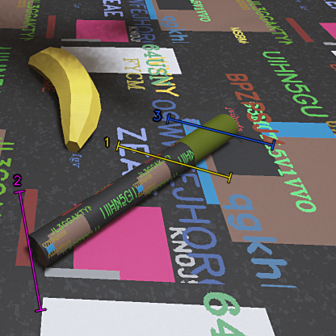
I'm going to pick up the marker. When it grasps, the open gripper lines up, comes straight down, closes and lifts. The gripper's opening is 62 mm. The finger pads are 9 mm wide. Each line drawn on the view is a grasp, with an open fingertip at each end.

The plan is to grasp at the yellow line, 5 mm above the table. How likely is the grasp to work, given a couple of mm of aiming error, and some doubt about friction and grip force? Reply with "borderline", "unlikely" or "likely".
likely
